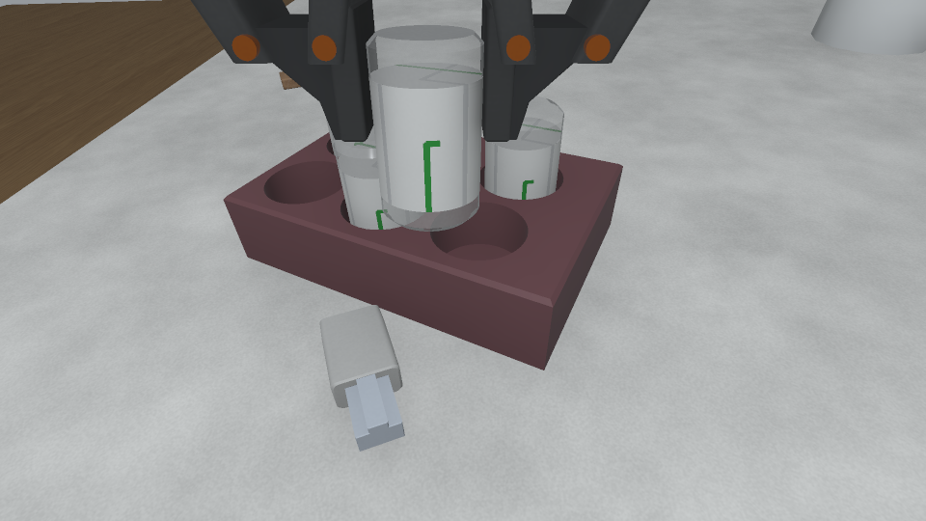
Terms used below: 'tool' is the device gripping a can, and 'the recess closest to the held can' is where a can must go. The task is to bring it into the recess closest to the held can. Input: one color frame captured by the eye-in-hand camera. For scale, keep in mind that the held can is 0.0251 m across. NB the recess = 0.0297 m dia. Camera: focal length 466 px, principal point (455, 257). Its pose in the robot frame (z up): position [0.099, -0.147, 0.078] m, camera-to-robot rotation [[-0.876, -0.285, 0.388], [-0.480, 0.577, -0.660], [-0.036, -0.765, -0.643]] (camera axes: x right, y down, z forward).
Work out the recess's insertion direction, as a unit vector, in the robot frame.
[0.00, 0.00, -1.00]
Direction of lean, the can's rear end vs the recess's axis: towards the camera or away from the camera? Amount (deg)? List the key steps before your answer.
If it were straight, the can would be seen about 56° from end-on
It's seen about 62° from end-on
Its rear end leans 62 - 56 = 6° away from the camera, so its leading end points towards the camera
So: 6 deg away
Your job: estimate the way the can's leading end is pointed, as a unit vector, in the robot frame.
[-0.02, 0.11, -0.99]
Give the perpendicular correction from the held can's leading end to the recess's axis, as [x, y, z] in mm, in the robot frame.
[-5.2, -17.3, 0.0]
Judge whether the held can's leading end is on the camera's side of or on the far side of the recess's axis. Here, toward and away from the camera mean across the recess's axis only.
Camera's side
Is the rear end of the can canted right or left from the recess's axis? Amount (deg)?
2 deg right
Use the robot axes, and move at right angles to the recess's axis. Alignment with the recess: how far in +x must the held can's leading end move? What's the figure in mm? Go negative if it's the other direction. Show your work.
Move right ≈ 13.2 mm, along [-0.87, -0.50, 0.00]
Move away from the camera ≈ 12.4 mm, along [0.50, -0.87, 0.00]
x: 13.2 × -0.87 + 12.4 × 0.5 = -5.3 mm
So: -5.3
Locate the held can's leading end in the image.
(430, 210)
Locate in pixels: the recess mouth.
(478, 228)
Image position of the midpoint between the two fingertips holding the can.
(428, 123)
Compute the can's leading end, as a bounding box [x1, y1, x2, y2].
[390, 193, 471, 231]
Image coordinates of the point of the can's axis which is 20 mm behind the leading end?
(428, 136)
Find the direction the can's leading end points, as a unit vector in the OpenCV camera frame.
[0.00, 0.83, 0.56]
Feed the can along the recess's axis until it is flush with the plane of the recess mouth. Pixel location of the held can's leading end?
(434, 256)
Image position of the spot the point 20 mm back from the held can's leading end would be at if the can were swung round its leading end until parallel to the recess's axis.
(424, 139)
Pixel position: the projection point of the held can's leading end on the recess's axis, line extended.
(478, 184)
